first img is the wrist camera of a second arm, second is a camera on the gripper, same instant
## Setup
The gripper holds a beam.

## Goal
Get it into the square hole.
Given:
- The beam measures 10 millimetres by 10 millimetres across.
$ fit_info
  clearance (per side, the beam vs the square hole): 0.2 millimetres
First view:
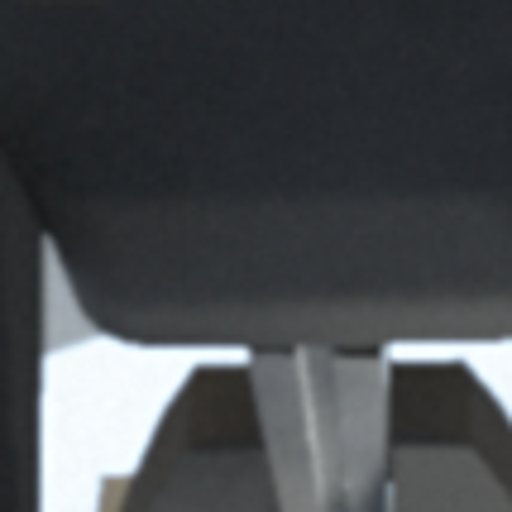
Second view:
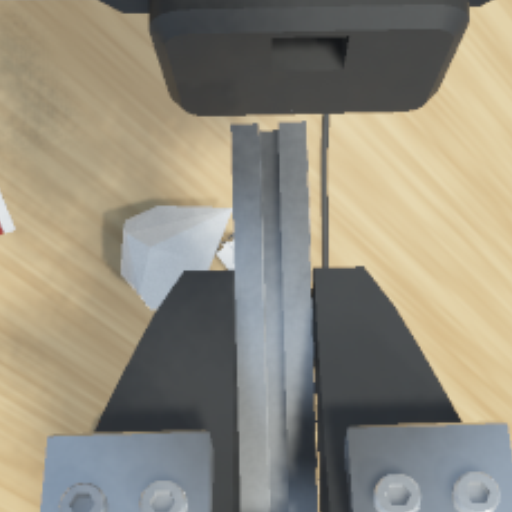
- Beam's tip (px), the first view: [318, 293]
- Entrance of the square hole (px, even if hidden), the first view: [393, 234]
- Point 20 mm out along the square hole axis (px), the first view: [395, 339]
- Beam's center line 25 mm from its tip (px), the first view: [331, 403]
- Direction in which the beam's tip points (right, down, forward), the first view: [0.00, -0.45, -0.89]
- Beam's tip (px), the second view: [270, 136]
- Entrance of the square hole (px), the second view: [309, 54]
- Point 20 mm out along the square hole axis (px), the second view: [313, 196]
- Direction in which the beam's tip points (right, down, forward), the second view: [-0.03, -1.00, 0.05]
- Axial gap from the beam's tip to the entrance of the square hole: 11 mm
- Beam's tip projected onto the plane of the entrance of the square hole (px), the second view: [268, 56]
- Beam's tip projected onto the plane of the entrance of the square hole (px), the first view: [311, 230]
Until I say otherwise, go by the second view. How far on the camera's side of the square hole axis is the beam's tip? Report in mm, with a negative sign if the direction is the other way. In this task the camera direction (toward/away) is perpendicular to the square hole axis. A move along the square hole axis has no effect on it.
0
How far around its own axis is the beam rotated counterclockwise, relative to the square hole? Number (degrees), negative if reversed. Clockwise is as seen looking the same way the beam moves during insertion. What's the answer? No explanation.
+4
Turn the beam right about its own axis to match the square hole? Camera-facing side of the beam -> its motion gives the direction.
Yes
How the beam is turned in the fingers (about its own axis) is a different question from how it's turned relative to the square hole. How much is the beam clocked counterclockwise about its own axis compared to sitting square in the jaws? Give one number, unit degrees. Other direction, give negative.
+4
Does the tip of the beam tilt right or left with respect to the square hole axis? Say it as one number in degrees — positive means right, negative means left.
0
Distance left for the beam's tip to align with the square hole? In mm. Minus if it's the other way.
-6
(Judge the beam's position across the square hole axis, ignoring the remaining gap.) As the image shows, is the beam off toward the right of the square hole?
No
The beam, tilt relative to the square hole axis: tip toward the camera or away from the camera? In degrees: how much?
0 deg
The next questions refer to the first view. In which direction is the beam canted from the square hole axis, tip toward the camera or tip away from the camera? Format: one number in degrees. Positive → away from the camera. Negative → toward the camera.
0
